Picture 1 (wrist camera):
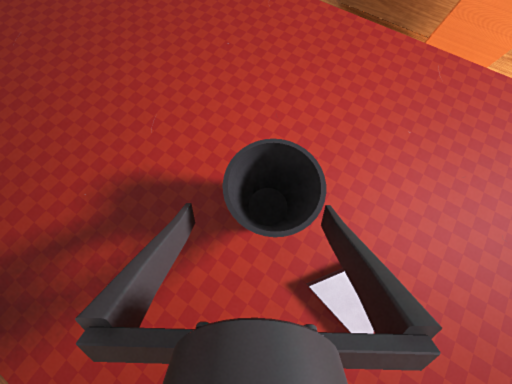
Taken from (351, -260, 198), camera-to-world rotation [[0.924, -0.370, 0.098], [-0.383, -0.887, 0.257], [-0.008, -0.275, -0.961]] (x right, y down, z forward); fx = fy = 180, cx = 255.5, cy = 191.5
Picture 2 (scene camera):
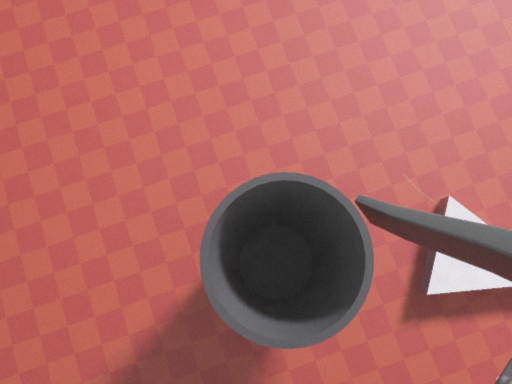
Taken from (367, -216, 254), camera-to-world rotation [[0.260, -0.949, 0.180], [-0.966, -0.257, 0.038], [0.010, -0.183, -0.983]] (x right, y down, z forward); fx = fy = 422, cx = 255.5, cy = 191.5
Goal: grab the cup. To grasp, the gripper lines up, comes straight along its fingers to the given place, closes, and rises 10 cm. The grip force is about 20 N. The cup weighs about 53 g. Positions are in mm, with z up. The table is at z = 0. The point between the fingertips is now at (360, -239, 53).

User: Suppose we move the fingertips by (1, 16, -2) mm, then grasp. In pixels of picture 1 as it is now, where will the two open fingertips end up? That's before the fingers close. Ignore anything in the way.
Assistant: (189, 196) and (314, 198)

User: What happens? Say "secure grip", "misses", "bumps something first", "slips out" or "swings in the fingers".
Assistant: secure grip
